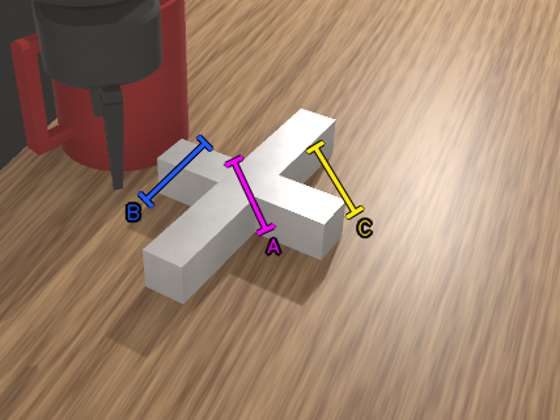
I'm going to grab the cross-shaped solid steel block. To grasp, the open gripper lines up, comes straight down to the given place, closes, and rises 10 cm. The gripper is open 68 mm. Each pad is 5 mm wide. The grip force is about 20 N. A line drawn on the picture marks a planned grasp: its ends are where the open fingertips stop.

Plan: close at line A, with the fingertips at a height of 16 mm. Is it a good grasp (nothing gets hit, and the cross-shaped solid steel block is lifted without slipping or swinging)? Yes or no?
Yes
